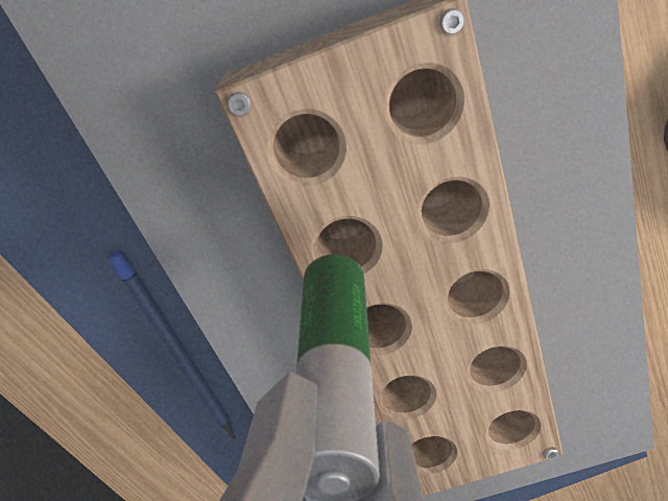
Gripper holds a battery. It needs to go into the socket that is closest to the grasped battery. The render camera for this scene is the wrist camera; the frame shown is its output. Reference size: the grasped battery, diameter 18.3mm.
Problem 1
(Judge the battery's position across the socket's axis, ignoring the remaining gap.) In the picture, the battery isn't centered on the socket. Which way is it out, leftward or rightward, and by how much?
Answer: Leftward, 5.6 mm

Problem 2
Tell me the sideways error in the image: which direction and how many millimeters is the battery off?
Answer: Left, 5.6 mm

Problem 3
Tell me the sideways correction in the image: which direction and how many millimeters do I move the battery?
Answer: Right, 5.6 mm

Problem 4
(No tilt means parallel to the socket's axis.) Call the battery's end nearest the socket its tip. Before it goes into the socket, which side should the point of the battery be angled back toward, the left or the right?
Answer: It should be angled back toward the left.

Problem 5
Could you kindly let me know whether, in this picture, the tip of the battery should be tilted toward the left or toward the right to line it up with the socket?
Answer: The tip should be tilted toward the left.

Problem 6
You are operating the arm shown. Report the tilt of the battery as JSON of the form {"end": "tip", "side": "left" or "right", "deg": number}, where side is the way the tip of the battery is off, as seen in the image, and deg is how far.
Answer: {"end": "tip", "side": "right", "deg": 4.9}

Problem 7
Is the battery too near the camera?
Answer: Yes

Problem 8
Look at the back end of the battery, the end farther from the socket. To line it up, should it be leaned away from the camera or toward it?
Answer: Toward it

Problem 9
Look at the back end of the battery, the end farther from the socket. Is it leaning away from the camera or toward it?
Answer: Away

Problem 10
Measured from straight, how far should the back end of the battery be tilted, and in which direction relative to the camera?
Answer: 5.5°, toward the camera
